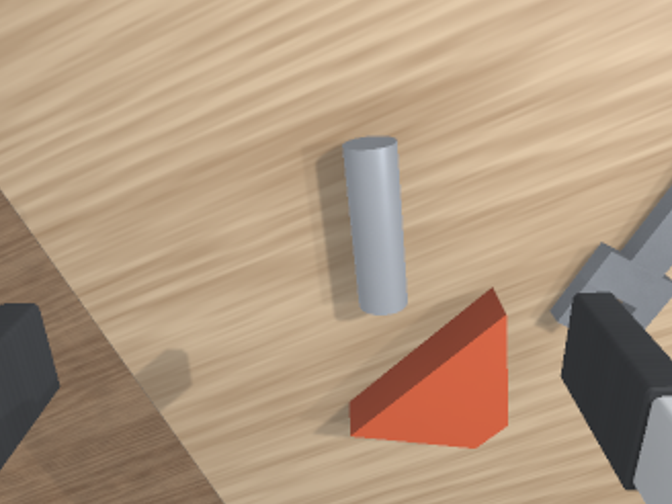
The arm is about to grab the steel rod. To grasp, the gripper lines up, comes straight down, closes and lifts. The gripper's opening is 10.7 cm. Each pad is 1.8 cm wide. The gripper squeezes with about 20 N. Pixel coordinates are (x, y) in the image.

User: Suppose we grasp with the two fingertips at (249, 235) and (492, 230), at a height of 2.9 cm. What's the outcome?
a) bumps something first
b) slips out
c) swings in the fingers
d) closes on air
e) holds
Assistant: d
